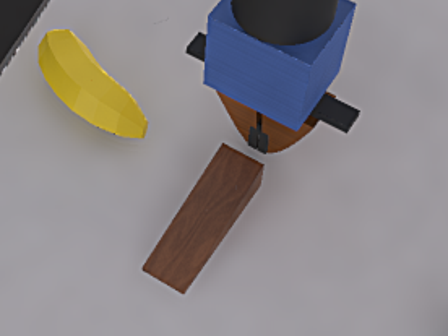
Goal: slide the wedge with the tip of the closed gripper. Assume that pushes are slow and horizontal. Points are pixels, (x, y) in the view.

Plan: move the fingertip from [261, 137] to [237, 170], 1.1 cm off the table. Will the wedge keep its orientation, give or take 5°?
Yes.
